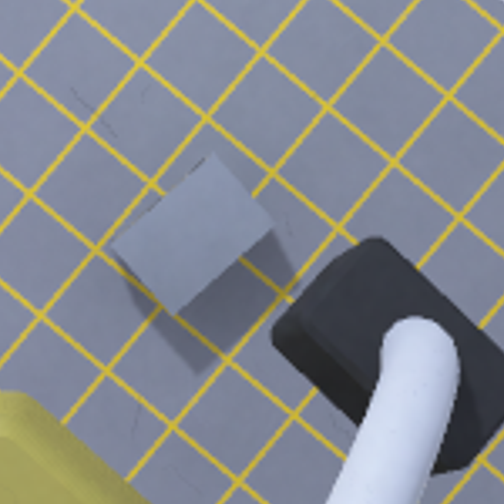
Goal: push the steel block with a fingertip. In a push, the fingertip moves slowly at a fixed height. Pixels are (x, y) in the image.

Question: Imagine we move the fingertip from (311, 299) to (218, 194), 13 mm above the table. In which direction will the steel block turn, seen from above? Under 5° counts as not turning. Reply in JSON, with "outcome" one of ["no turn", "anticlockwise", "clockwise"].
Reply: {"outcome": "anticlockwise"}
